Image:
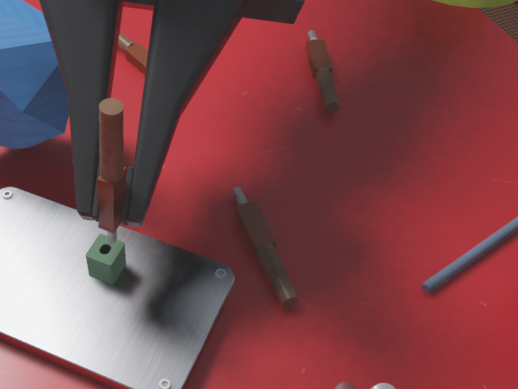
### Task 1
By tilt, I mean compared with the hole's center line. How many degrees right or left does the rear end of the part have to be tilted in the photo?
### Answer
3° left.

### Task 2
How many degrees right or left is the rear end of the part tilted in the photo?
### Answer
3° right.

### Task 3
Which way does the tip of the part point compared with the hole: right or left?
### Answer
Left

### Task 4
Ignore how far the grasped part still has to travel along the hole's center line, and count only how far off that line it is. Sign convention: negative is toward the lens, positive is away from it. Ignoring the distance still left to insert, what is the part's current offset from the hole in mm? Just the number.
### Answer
-2.4

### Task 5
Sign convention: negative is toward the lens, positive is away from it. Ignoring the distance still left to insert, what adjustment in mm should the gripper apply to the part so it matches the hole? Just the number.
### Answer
2.4

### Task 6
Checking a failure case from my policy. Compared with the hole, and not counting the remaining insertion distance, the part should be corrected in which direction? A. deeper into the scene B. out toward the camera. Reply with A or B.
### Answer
A

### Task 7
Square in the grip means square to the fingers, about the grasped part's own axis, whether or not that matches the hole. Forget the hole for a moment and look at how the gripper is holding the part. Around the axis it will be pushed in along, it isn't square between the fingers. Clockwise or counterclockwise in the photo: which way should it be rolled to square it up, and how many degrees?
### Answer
counterclockwise, 19 degrees

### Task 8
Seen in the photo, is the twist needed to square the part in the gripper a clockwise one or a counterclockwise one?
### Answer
It's a counterclockwise twist.

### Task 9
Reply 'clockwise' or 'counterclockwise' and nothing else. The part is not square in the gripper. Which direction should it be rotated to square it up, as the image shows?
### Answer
counterclockwise

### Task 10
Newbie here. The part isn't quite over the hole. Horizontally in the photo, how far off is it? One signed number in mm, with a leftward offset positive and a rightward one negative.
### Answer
-2.8 mm
